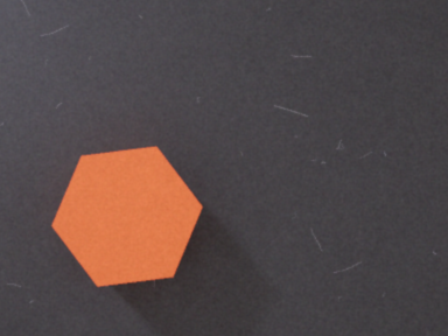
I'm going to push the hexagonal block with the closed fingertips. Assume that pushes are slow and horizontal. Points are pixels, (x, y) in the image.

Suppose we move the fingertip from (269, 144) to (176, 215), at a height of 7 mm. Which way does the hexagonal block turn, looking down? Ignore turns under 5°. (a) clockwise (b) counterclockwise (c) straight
a

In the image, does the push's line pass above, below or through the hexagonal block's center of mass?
Below it

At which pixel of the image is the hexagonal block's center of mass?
(129, 217)
